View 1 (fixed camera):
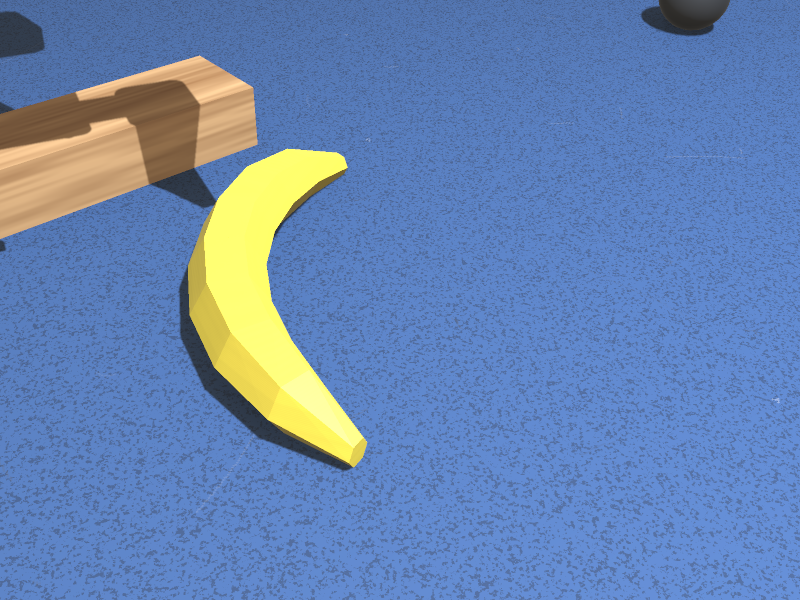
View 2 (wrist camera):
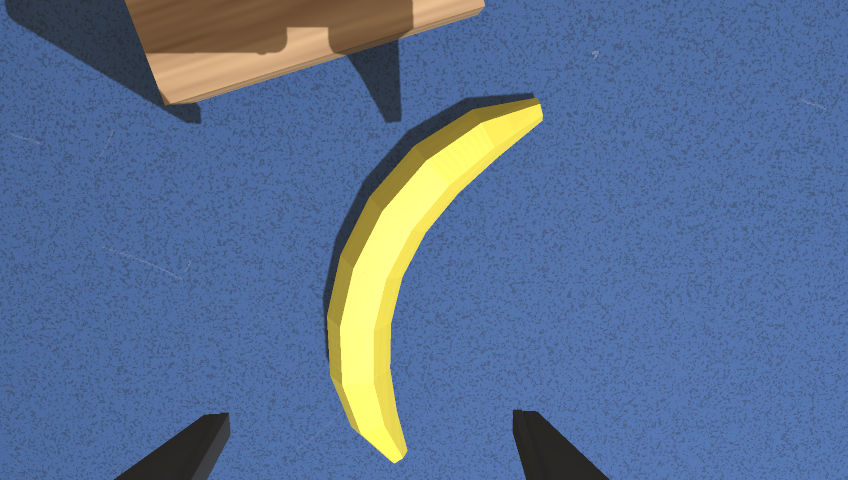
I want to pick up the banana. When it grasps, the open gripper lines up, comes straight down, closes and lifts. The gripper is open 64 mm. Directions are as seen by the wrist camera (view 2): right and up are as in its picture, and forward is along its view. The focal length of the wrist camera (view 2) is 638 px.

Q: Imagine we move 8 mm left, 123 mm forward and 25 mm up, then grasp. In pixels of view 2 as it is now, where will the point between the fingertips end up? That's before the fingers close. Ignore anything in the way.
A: (377, 278)

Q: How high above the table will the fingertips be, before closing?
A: 8 mm

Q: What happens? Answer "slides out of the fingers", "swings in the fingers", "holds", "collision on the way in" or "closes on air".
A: holds

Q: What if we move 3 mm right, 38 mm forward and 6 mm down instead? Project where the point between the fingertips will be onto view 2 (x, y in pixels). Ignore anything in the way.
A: (391, 405)

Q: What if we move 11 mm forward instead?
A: (375, 409)
